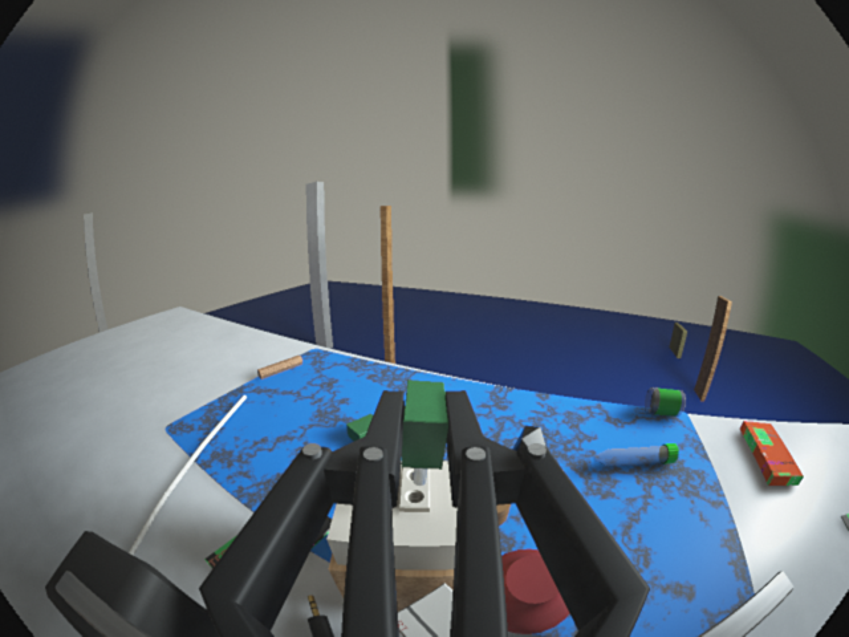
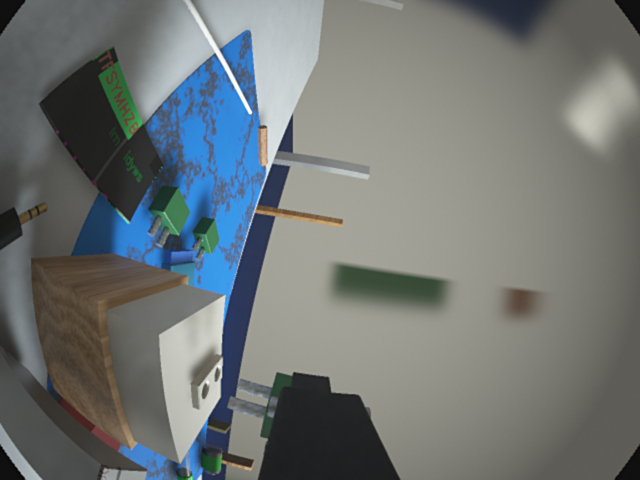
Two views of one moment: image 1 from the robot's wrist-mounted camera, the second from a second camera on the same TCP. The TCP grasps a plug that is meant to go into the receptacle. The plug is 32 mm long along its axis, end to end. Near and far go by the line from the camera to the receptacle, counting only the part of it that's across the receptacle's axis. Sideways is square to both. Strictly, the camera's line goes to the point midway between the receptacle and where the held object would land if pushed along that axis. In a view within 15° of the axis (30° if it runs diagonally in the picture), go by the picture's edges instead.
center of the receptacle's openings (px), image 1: (415, 485)
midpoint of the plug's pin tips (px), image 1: (419, 470)
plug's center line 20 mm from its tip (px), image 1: (423, 428)
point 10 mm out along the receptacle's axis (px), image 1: (414, 467)
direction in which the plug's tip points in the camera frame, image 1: [-0.07, 0.95, 0.29]
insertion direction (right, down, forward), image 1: [0.00, 0.96, 0.29]
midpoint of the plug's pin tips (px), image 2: (234, 392)
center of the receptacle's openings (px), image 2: (211, 381)
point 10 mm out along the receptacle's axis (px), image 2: (237, 388)
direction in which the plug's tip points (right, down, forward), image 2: [-0.97, -0.24, -0.02]
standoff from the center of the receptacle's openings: 0.0091 m
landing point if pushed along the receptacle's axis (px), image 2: (211, 385)
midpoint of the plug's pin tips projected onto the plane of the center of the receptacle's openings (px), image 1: (420, 485)

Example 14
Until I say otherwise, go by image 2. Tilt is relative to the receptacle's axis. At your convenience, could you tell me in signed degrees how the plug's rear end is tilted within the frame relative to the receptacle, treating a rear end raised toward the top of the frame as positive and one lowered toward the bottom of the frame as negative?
-3°

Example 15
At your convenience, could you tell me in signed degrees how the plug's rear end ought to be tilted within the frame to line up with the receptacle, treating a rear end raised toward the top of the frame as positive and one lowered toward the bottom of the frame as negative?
+3°

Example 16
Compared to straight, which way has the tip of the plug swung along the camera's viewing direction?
Toward the camera
